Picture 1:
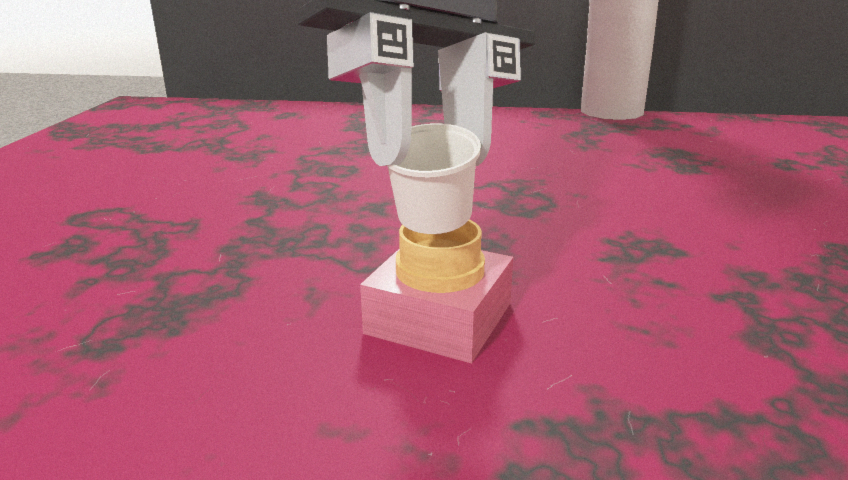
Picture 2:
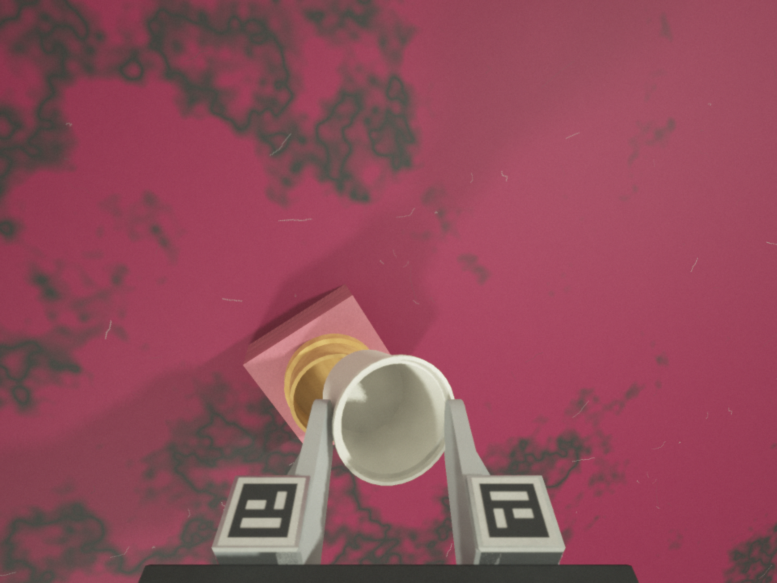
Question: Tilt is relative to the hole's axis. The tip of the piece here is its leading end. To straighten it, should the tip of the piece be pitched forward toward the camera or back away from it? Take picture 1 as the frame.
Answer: The tip should be pitched forward toward the camera.

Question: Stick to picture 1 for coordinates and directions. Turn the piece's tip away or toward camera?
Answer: toward

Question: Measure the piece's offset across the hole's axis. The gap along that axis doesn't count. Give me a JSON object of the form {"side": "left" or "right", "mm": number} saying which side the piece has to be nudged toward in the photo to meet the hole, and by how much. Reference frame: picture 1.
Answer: {"side": "right", "mm": 2}

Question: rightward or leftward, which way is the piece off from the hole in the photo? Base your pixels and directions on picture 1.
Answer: leftward

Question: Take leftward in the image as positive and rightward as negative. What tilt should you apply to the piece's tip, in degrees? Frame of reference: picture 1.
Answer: 3°

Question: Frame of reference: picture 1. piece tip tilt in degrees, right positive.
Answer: 3

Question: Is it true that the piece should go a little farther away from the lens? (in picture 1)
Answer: Yes

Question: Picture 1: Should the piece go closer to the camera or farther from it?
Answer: Farther

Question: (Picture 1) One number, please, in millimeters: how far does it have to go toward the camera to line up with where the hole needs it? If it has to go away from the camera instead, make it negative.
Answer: -11 mm
